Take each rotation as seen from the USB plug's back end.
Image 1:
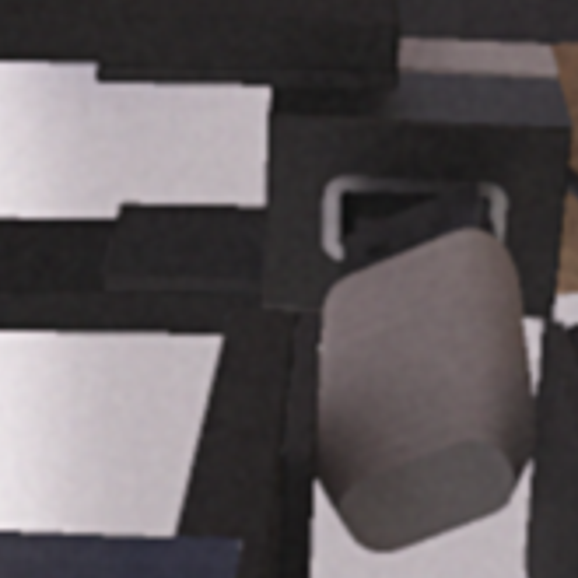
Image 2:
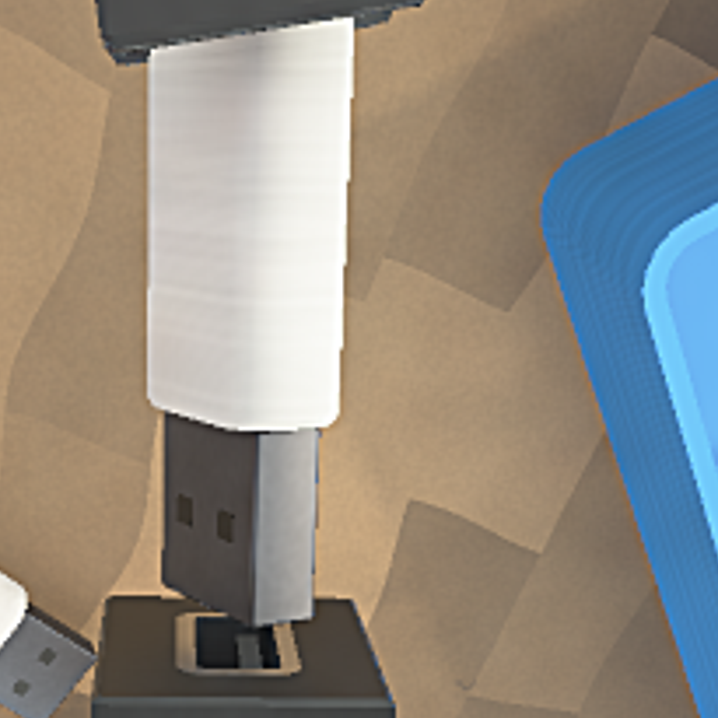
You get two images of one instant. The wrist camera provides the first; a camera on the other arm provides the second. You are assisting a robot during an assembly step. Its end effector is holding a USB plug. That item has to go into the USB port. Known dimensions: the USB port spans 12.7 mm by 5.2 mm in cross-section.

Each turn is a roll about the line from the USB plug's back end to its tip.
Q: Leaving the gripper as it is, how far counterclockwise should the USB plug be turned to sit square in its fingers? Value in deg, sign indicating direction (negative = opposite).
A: -28
